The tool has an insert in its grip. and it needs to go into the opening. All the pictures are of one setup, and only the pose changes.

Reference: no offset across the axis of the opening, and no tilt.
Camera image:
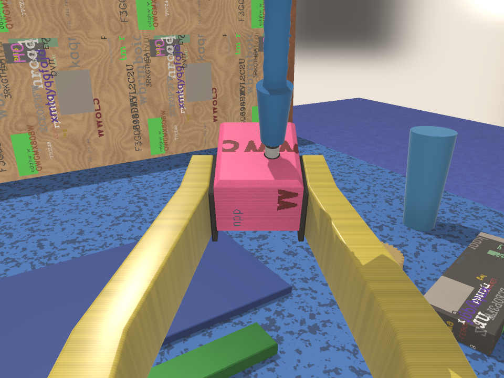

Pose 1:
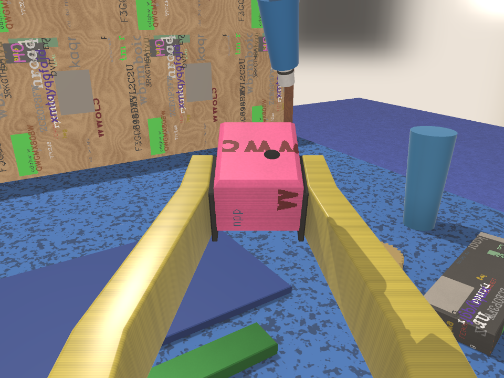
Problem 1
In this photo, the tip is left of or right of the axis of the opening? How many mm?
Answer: Right, 4 mm
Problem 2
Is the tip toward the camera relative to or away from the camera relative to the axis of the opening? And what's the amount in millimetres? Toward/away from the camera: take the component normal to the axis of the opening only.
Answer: Away, 1 mm
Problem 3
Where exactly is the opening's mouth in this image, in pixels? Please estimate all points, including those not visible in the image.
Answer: (271, 154)

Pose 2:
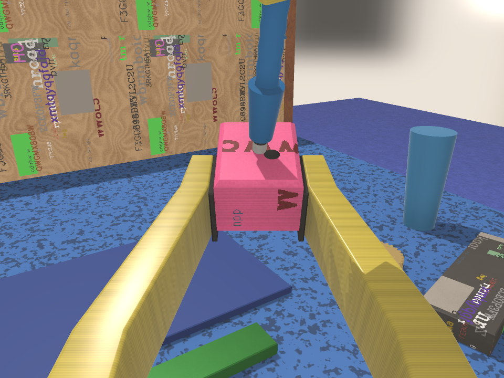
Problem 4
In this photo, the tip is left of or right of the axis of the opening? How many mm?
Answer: Left, 5 mm
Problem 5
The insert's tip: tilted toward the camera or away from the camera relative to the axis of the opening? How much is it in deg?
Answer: Away, 3.9°
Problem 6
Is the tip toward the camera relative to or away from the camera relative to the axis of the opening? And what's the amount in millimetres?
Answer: Away, 2 mm
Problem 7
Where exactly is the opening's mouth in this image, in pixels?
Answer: (271, 154)

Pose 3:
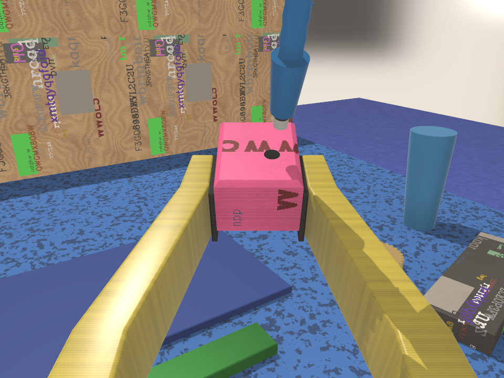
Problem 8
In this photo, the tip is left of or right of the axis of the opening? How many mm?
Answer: Right, 2 mm
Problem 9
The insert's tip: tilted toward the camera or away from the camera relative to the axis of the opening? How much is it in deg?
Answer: Away, 7.7°
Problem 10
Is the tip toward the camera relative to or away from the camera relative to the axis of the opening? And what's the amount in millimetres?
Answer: Away, 2 mm
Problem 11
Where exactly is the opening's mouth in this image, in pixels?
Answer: (271, 154)

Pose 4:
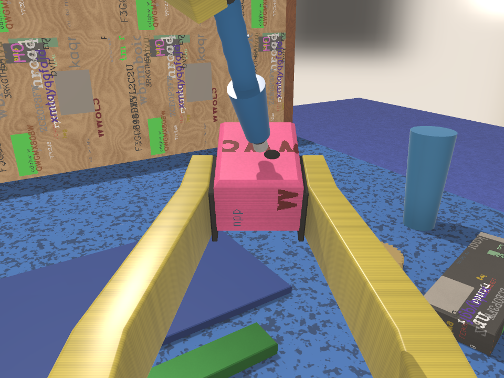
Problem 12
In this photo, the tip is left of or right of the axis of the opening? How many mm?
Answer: Left, 4 mm
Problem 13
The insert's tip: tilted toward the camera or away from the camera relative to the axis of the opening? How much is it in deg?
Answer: Away, 10.7°
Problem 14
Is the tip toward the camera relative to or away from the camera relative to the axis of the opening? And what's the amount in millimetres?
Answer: Toward, 2 mm
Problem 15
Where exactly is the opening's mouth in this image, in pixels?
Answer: (271, 154)
